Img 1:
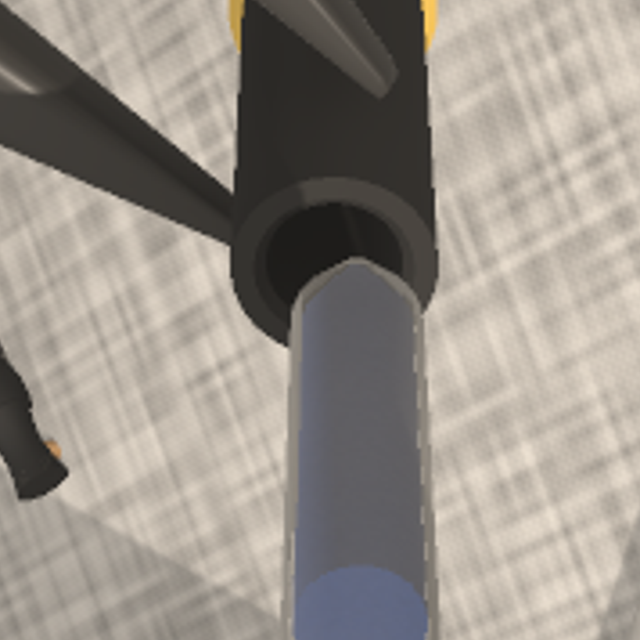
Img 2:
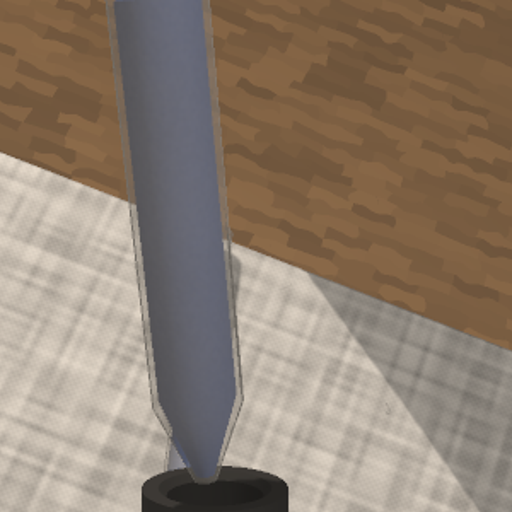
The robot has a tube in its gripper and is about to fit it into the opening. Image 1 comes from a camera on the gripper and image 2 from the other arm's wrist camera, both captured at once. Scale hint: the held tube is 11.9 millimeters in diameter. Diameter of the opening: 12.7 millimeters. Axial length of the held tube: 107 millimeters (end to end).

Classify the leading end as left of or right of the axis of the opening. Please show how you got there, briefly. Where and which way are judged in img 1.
Leading end at (356, 272), opening at (334, 269)
Gap along the axis ≈ 0.5 mm
Pushed straight in, it lands at (356, 269)
Its miss has a component of 22.2 px right
Scale that way ≈ 10.82 px/mm
Offset = 22.2 / 10.82 = 2.1 mm
=> Right
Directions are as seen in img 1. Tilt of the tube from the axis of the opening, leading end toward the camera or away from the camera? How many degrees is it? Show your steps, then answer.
Leading end at (356, 272)
50 mm back along its center line: (359, 555)
If it were straight, that would be at (362, 614)
The difference has a component of 56.4 px toward the camera
At about 10.12 px/mm, that's 56.4 / 10.12 = 5.6 mm
Its rear end leans asin(5.6 / 50) = 6° that way, so its leading end points away from the camera
=> Away, 6 deg
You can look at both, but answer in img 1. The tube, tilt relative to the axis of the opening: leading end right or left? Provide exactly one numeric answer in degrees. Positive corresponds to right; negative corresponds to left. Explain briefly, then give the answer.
Leading end at (356, 272)
50 mm back along its center line: (359, 555)
If it were straight, that would be at (362, 614)
The difference has a component of 2.5 px left
At about 12.81 px/mm, that's 2.5 / 12.81 = 0.2 mm
Its rear end leans asin(0.2 / 50) = 0° that way
=> 0
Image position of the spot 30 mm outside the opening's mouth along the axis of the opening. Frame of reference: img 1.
(335, 460)
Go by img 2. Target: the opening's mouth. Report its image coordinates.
(215, 487)
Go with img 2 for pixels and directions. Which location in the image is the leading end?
(205, 479)
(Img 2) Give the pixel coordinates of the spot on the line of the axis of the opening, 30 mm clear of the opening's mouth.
(214, 256)
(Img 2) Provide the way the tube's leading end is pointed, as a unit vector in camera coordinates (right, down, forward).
[0.09, 0.91, 0.39]
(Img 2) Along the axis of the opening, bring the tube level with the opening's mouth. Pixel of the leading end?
(205, 483)
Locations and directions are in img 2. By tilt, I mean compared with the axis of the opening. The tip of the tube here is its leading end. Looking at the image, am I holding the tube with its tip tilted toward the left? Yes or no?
No
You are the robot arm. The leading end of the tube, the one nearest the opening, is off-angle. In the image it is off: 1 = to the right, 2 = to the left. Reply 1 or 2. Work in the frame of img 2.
1
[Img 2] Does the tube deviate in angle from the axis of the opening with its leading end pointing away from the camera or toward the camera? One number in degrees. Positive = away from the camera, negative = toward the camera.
4
